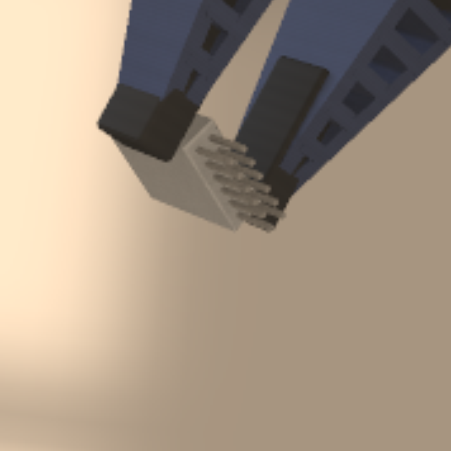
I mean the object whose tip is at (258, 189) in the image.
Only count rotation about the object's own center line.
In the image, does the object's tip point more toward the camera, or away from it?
Toward
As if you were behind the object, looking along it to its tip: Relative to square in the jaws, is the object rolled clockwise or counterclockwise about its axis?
Counterclockwise
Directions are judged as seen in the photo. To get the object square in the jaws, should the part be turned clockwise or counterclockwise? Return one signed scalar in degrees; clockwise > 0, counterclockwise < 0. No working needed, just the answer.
-20
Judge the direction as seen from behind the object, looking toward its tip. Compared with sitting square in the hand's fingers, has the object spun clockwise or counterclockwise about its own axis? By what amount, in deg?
Counterclockwise, 20 deg
